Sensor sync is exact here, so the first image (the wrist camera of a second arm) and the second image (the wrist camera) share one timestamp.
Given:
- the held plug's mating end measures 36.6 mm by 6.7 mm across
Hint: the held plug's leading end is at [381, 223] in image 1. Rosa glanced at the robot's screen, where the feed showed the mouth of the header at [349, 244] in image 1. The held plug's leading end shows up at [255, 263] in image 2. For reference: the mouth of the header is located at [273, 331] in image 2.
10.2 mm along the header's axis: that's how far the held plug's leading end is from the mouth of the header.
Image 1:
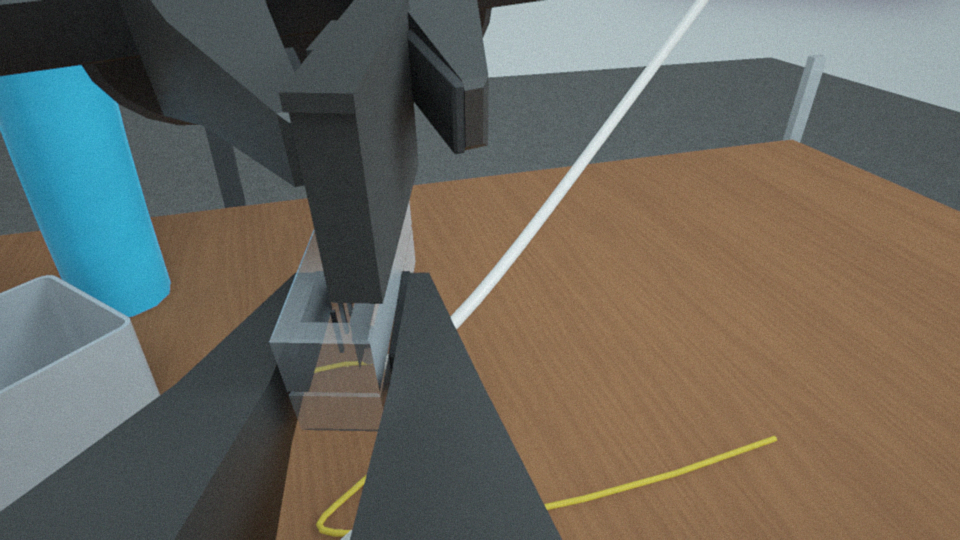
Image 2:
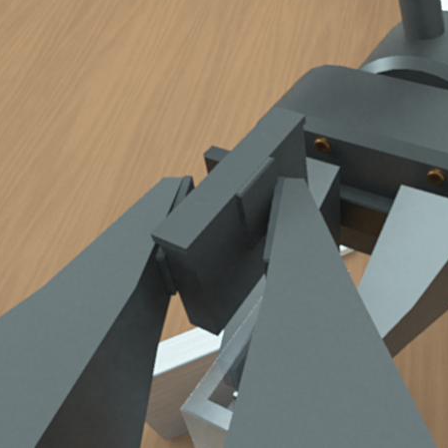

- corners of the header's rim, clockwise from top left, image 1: [349, 184], [385, 185], [349, 323], [300, 322]
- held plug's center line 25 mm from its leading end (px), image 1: [360, 56]
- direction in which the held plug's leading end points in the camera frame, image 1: [0.00, 0.78, 0.62]
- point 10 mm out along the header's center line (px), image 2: [269, 303]
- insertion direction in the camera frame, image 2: [0.00, 0.75, 0.66]
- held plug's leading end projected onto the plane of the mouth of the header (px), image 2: [260, 292]
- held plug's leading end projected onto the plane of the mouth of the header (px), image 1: [389, 273]
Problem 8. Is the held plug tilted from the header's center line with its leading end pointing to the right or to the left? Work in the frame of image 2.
right
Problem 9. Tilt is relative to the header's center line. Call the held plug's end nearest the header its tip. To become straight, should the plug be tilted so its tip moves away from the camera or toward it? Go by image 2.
It should be tilted so its tip moves toward the camera.
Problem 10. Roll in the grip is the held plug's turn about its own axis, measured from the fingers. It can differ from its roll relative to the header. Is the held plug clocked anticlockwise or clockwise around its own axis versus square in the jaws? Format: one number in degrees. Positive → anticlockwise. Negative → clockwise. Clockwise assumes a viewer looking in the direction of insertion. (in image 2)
-26
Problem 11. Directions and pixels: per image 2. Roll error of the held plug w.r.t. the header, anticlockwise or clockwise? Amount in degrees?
clockwise, 1 degree
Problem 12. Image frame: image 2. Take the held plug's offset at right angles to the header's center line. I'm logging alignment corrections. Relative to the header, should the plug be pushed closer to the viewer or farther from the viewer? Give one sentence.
It should be pushed closer to the viewer.
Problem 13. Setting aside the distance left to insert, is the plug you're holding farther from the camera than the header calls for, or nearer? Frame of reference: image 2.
Farther
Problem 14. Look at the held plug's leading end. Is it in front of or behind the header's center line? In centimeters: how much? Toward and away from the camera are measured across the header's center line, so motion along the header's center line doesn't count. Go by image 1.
in front, 0.94 cm
